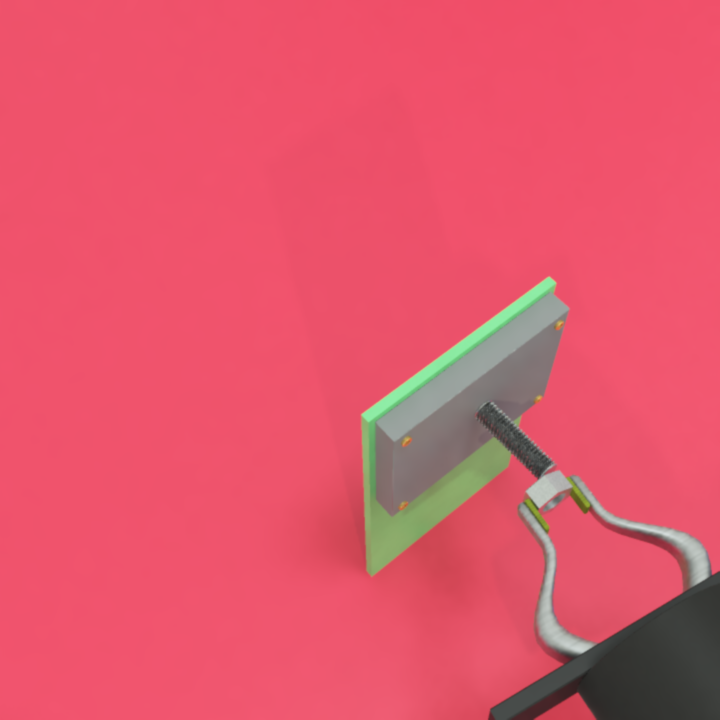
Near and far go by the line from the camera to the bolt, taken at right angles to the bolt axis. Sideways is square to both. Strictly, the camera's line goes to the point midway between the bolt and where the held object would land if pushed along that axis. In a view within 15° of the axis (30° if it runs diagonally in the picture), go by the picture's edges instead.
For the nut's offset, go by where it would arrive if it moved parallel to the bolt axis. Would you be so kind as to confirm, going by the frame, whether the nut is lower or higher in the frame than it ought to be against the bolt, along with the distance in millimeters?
Lower, 5.5 mm

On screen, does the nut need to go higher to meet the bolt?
Yes

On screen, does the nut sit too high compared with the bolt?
No

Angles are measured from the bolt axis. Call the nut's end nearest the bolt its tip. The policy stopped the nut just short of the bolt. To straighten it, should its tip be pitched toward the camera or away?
Its tip should be pitched toward the camera.

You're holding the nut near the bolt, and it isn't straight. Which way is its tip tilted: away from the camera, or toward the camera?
away

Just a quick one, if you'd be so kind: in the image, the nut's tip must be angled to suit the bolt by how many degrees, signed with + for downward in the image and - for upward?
+7°
